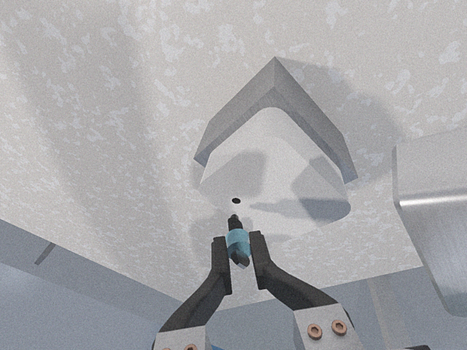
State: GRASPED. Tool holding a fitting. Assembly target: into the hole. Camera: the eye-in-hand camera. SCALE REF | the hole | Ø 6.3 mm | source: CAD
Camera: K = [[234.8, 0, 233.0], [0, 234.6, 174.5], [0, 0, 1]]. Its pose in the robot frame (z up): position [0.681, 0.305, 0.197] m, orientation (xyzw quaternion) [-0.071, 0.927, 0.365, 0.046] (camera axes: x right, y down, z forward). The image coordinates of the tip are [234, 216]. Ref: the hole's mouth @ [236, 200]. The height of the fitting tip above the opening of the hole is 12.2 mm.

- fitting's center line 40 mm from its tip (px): [241, 265]
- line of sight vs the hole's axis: 49°
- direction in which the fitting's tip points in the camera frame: [-0.09, -0.45, 0.89]
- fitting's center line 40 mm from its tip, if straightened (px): [223, 278]
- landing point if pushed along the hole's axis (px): [236, 202]

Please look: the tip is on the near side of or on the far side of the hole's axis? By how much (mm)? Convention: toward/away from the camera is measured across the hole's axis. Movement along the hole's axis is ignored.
far side, 1 mm

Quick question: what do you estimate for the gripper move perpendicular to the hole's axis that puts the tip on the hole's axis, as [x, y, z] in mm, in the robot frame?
[0.4, -1.5, 0.0]

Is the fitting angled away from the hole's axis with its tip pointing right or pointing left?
left

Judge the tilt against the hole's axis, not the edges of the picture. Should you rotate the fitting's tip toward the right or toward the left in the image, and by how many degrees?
Toward the right, 11°

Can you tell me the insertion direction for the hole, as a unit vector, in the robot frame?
[0.00, 0.00, -1.00]

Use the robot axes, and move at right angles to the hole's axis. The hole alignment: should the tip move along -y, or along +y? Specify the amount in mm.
-y, 1 mm

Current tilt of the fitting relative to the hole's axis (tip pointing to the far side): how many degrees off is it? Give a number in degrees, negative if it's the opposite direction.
17
